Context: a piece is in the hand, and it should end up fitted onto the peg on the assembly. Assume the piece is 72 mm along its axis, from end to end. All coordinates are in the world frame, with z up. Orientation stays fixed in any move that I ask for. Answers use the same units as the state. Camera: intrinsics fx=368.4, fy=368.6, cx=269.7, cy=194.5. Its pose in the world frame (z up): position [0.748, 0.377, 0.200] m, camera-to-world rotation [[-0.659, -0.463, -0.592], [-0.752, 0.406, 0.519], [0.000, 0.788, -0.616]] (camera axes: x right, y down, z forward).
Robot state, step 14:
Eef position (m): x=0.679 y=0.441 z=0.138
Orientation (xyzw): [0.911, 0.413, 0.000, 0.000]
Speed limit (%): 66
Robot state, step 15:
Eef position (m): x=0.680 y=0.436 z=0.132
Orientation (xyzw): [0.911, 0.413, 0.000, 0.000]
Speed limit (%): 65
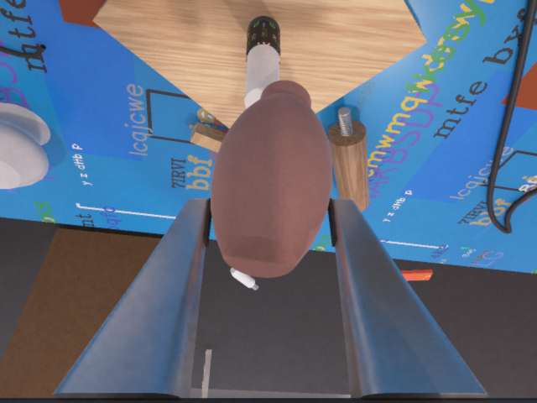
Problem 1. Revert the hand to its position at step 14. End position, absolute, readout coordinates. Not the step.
x=0.679 y=0.441 z=0.138

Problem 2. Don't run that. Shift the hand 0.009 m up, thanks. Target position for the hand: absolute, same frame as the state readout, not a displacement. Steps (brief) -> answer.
Now at x=0.680 y=0.436 z=0.132
Move by x=0.000 y=0.000 z=0.009
x: 0.680 + 0.000 = 0.680
y: 0.436 + 0.000 = 0.436
z: 0.132 + 0.009 = 0.141
So: x=0.680 y=0.436 z=0.141

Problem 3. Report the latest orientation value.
[0.911, 0.413, 0.000, 0.000]
